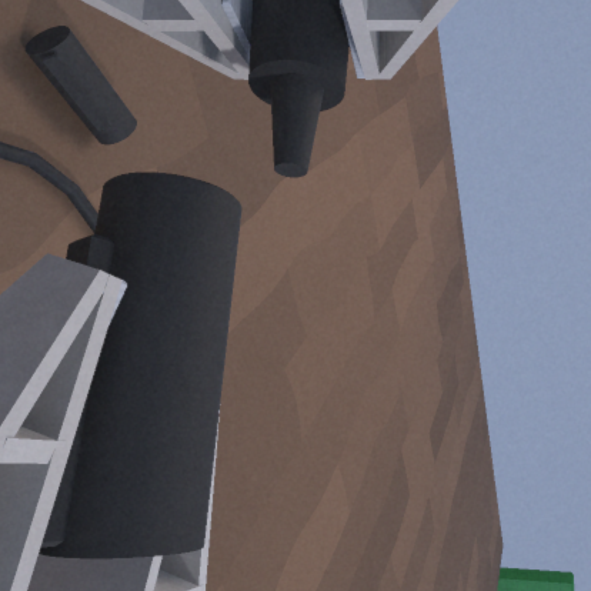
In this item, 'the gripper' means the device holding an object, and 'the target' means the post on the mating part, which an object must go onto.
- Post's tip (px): (290, 170)
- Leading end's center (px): (175, 198)
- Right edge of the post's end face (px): (307, 173)
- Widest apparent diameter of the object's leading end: 140 px
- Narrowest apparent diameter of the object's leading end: 46 px
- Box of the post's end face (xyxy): [274, 163, 307, 177]
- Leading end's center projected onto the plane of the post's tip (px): (177, 184)
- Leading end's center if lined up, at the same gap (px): (289, 185)

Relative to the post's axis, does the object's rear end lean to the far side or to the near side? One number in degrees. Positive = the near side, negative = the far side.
0

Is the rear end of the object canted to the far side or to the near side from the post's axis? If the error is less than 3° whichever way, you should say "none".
none

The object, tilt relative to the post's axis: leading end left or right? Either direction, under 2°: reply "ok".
ok

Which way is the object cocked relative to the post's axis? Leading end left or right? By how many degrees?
Right, 1°

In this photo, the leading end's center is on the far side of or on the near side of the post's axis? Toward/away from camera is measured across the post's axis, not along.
Far side

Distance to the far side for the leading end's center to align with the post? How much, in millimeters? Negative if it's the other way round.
-8.6
